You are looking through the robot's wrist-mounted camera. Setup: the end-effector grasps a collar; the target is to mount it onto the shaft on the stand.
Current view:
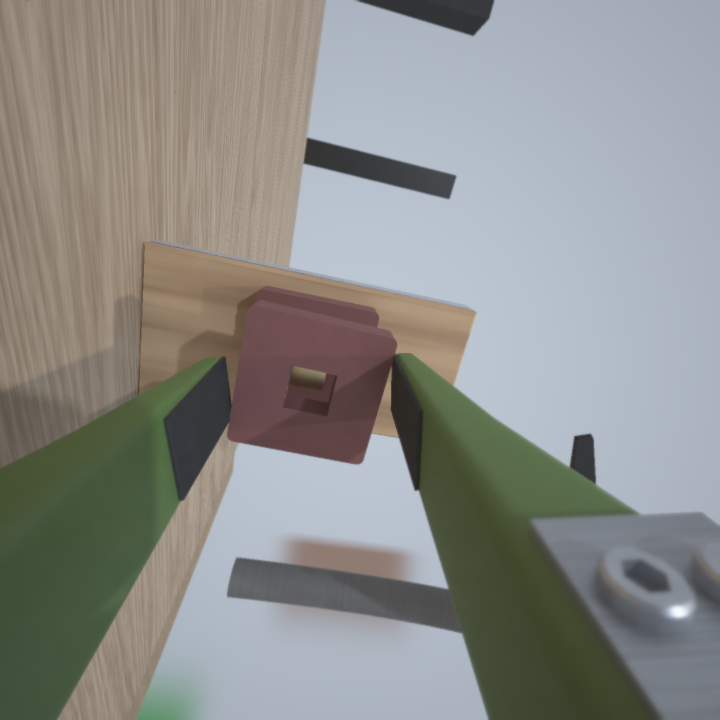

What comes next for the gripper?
Twist the collar 2.1 deg counterclockwise, as seen from its rear end. Move the collar 2.1 mm left and 0.7 mm closer to the camera. Then push it straight on.

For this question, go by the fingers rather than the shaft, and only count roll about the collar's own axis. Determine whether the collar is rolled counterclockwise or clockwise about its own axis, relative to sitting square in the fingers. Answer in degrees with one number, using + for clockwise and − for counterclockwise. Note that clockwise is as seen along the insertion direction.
14.8

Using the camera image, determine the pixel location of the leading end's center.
[311, 379]

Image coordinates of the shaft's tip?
[306, 369]

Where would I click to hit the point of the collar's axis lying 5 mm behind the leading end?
[310, 385]

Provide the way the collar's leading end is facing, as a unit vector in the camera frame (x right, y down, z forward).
[-0.05, -0.32, 0.95]

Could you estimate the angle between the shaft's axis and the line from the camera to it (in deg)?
20.6

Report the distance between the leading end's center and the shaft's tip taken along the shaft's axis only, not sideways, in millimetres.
5.3

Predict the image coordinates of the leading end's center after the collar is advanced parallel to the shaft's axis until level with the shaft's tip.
[313, 373]
